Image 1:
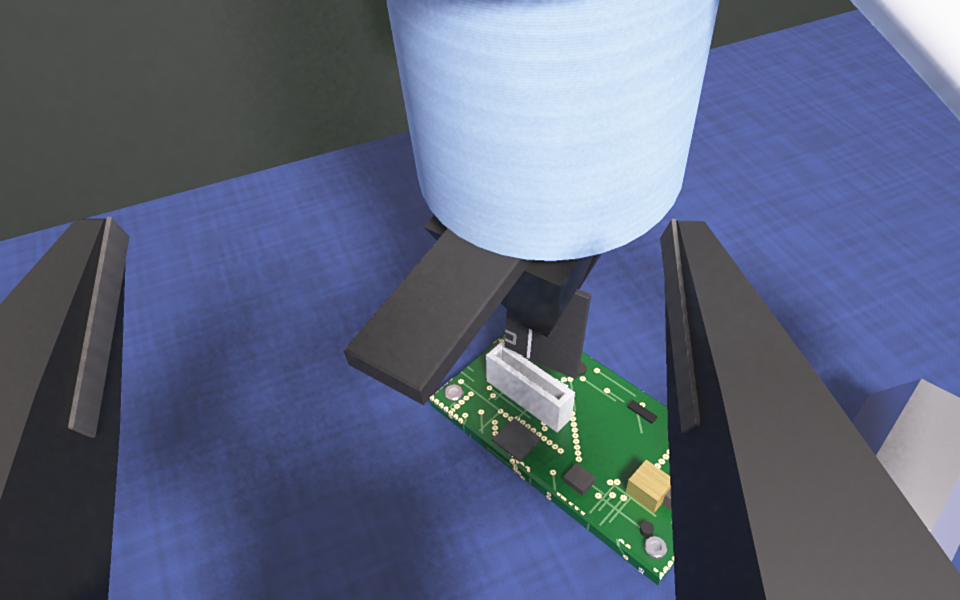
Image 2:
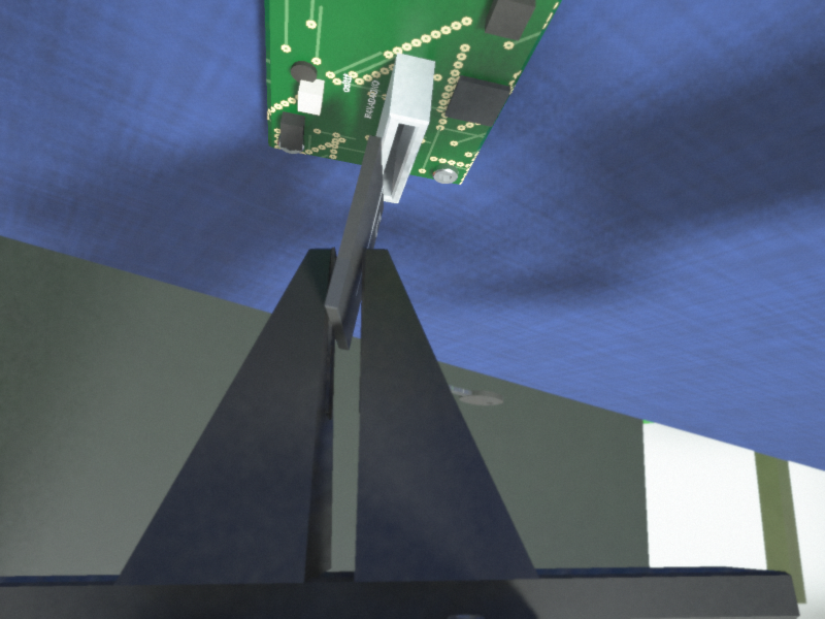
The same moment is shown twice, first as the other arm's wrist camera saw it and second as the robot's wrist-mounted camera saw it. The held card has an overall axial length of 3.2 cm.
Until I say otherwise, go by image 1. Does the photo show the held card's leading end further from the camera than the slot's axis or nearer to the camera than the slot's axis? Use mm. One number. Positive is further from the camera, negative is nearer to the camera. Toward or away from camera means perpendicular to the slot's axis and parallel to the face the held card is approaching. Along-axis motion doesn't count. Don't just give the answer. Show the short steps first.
Image 1: leading end at (540, 361), slot at (529, 372)
Image 2: leading end at (377, 174), slot at (394, 165)
Let g be the gap along the axis, d the offset away from image 1's camera, and s the offset to the right in image 1
s ≈ 3.2 mm
In image 1 it looks 3.4 mm out along the axis: 0.6 g + 0.8 d - 0.01 s = 3.4
In image 2 it looks -3.0 mm across the axis (right is positive): -0.86 d - 0.52 s = -3.0
Solving: g = 3.6 mm, d = 1.6 mm
Answer: +1.6
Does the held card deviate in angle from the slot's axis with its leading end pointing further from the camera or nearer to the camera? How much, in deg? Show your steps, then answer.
Leading end at (540, 361)
10 mm back along its center line: (543, 337)
If it were straight, that would be at (542, 340)
The difference has a component of 2.7 px further from the camera
At about 2.66 px/mm, that's 2.7 / 2.66 = 1.0 mm
Its back end leans asin(1.0 / 10) = 6° that way, so its leading end points nearer to the camera
Answer: Nearer, 6 deg
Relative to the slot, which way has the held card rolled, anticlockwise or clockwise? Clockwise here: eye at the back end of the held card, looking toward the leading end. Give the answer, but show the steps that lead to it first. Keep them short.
Across its leading end, its midline runs from (506, 345) to (576, 378)
Matched to the slot, that would run from (510, 341) to (572, 382)
So it's rolled about 10° anticlockwise
Answer: Anticlockwise
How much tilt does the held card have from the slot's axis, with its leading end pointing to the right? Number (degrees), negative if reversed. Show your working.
Leading end at (540, 361)
10 mm back along its center line: (543, 337)
If it were straight, that would be at (542, 340)
The difference has a component of 1.2 px to the right
At about 3.47 px/mm, that's 1.2 / 3.47 = 0.3 mm
Its back end leans asin(0.3 / 10) = 2° that way, so its leading end points to the left
Answer: -2
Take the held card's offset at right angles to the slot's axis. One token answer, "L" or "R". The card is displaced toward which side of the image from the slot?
R
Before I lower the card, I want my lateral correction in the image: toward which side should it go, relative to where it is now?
The left.
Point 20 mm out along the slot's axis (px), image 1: (531, 329)
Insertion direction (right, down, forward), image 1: [0.03, 0.68, 0.73]
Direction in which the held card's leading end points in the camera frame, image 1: [-0.02, 0.75, 0.66]
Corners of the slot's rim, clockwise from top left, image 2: (398, 124), (415, 128), (390, 198), (376, 195)
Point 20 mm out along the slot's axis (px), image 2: (383, 257)
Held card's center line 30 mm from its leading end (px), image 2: (340, 320)
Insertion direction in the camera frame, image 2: [0.09, -0.93, 0.35]
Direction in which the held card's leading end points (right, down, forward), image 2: [0.19, -0.92, 0.33]
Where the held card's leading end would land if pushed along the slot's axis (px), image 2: (379, 157)
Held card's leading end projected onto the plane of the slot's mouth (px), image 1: (540, 369)
